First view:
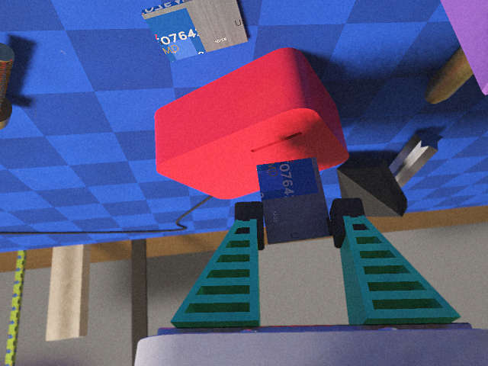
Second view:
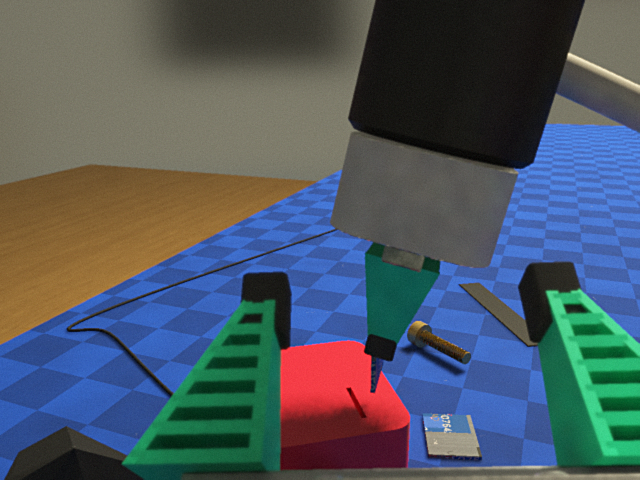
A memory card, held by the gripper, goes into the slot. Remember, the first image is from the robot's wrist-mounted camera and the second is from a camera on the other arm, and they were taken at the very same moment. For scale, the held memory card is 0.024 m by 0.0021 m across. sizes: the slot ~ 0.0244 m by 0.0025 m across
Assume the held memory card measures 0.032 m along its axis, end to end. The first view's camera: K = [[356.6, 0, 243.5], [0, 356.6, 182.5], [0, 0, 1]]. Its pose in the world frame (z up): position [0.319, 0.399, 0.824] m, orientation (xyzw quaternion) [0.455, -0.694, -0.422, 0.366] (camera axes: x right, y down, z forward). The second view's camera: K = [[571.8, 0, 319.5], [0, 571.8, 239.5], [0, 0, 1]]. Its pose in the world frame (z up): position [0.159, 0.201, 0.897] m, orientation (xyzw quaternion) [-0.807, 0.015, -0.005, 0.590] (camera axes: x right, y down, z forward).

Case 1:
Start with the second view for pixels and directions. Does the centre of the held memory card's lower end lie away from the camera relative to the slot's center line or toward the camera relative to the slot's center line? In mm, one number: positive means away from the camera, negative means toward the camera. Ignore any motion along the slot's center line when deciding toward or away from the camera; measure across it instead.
-3.0
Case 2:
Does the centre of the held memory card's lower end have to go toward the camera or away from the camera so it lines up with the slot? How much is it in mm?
away, 3.0 mm
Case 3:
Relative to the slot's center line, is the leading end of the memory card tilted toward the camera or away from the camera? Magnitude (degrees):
0.0°
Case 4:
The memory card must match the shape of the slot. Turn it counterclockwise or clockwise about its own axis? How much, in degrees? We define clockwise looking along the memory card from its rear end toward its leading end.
counterclockwise, 27.3°
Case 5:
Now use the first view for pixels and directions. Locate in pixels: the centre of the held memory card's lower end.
(285, 161)
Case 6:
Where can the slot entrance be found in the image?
(275, 142)
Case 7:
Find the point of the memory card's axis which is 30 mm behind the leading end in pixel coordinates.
(299, 234)
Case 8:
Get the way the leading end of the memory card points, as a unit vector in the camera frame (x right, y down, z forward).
[-0.12, -0.92, 0.38]
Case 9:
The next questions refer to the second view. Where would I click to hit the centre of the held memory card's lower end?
(376, 378)
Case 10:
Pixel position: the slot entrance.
(355, 402)
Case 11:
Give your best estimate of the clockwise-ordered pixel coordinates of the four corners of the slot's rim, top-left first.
(345, 387), (350, 387), (366, 417), (361, 418)
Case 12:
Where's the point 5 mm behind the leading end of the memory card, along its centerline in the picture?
(377, 368)
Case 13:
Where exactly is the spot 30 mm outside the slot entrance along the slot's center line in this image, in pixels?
(356, 341)
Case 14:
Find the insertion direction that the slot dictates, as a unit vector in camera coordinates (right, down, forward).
[0.01, 0.95, 0.30]
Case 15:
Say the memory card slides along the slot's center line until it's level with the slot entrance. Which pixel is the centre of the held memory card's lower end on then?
(376, 406)
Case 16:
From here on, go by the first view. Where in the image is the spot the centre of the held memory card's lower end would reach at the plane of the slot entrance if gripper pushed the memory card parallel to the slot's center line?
(280, 131)
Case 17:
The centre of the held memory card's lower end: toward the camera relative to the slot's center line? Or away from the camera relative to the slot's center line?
toward
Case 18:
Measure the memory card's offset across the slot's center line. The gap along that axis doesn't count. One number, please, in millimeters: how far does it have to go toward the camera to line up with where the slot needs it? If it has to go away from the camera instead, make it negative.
-9.1 mm
